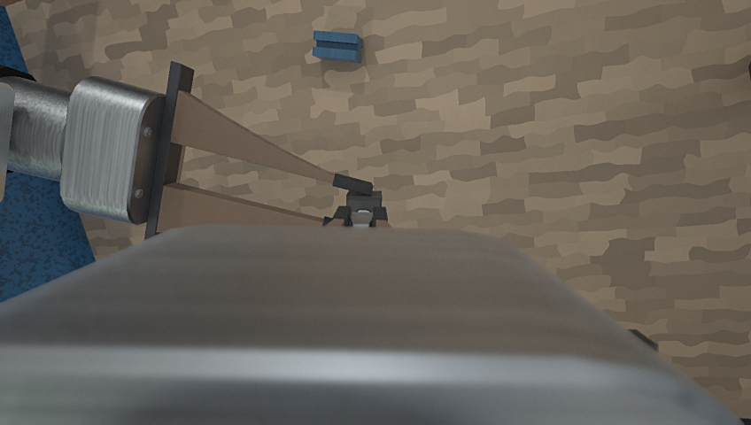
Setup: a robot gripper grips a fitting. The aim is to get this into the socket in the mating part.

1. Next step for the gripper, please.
It's lined up and straight, so slide it straight in.
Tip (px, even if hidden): [363, 214]
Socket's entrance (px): [363, 214]
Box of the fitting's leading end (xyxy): [356, 210, 370, 219]
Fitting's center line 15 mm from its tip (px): [362, 220]
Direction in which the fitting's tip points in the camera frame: [0.00, -0.21, 0.98]
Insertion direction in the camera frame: [0.00, -0.21, 0.98]

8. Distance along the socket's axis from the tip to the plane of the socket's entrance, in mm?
Can't tell exactly from nearly end-on: about 0 to 9 mm. A look from the side would help.
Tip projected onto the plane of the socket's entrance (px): [363, 214]
